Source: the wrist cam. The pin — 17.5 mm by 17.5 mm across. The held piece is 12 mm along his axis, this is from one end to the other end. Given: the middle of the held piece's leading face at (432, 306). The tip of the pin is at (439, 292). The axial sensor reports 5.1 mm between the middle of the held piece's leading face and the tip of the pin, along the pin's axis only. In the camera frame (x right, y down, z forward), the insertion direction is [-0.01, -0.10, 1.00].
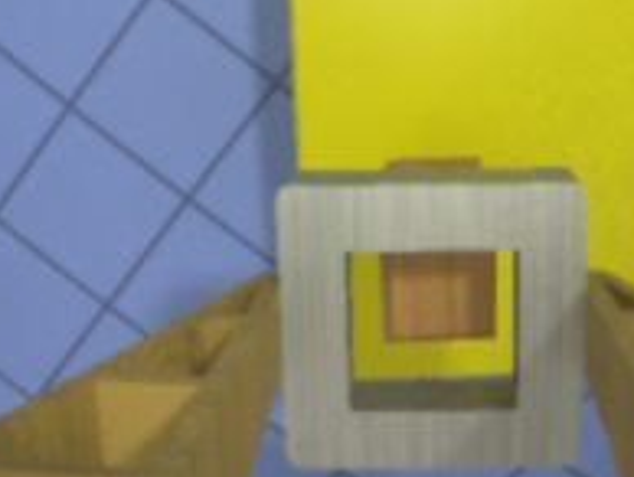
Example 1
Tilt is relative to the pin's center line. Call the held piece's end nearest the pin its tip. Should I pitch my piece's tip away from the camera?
No.
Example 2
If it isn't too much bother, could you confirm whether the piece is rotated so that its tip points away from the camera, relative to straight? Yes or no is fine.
Yes
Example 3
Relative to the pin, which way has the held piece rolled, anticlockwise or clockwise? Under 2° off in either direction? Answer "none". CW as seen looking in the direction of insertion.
none
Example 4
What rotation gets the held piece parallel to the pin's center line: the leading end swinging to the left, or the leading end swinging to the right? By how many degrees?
0°
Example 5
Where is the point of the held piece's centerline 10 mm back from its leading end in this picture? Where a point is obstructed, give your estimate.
(433, 328)
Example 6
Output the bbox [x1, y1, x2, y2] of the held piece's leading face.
[286, 166, 576, 434]
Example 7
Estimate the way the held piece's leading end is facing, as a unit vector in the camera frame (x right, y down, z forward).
[0.00, -0.03, 1.00]
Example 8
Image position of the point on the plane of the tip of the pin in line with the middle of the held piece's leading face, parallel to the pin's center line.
(432, 294)
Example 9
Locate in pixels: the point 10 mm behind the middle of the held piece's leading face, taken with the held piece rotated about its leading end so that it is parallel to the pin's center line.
(433, 332)
